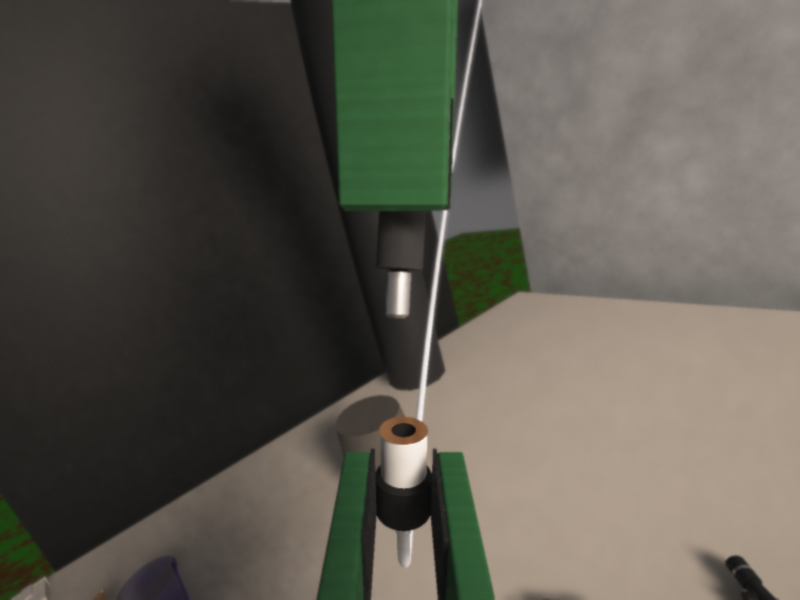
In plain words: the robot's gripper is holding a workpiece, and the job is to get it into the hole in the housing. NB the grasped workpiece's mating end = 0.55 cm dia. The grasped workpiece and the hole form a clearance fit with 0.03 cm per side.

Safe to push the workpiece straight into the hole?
No. Swing the workpiece's back end 3° left and 13° to the near side, pivoting on its tip. Move the workpiece 2 mm right. Then push it straight in.
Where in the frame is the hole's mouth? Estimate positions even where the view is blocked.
(403, 430)
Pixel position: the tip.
(396, 317)
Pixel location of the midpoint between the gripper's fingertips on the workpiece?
(401, 209)
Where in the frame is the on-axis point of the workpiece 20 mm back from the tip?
(401, 229)
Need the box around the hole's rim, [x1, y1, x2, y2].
[391, 423, 416, 437]
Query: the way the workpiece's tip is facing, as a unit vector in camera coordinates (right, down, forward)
[-0.05, 1.00, 0.02]
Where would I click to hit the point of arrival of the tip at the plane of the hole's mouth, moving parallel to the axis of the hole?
(396, 429)
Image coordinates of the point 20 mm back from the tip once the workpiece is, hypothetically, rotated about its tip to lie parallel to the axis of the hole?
(396, 228)
